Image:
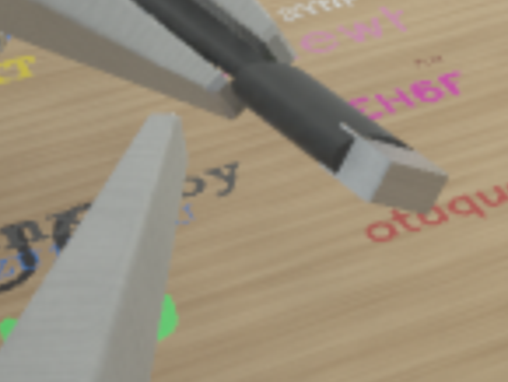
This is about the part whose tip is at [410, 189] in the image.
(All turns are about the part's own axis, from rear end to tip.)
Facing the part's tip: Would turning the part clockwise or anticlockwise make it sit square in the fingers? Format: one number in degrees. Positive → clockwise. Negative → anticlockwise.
25
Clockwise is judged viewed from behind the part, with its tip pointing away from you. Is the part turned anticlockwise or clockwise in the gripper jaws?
clockwise
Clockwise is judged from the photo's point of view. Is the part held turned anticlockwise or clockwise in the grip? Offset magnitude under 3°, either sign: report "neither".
anticlockwise
